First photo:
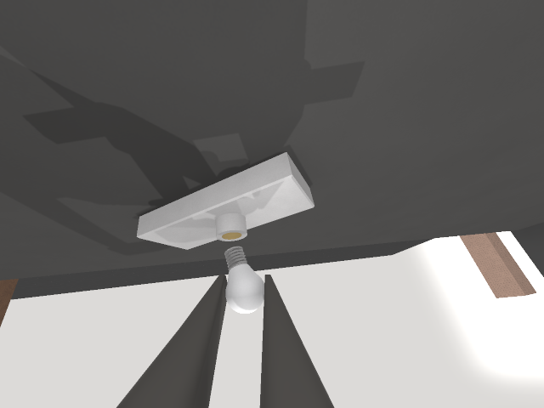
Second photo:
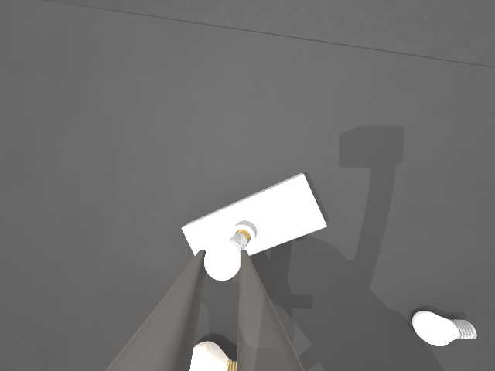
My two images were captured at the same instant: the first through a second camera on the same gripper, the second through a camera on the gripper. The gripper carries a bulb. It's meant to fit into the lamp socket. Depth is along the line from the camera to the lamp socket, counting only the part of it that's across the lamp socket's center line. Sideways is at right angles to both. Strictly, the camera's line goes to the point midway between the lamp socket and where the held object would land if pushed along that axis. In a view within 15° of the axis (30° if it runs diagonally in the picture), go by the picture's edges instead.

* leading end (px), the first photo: (233, 250)
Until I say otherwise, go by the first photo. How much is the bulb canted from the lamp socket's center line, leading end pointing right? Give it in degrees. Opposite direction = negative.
-11
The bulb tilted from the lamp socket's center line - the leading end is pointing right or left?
left
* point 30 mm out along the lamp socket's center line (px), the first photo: (235, 285)
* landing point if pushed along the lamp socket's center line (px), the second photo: (242, 235)
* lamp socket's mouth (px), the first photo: (231, 236)
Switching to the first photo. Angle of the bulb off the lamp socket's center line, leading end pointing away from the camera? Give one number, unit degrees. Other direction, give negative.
+7
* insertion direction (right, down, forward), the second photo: [0.16, -0.13, 0.98]
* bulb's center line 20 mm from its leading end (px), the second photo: (227, 255)
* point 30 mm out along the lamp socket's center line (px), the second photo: (233, 255)
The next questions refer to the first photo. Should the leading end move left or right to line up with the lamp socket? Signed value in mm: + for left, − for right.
+0.3
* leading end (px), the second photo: (240, 240)
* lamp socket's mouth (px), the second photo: (242, 236)
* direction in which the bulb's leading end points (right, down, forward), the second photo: [0.36, -0.21, 0.91]
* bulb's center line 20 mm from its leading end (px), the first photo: (242, 281)
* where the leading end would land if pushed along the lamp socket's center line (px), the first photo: (232, 236)
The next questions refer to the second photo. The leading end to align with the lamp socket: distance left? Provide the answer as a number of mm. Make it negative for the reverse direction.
-0.6
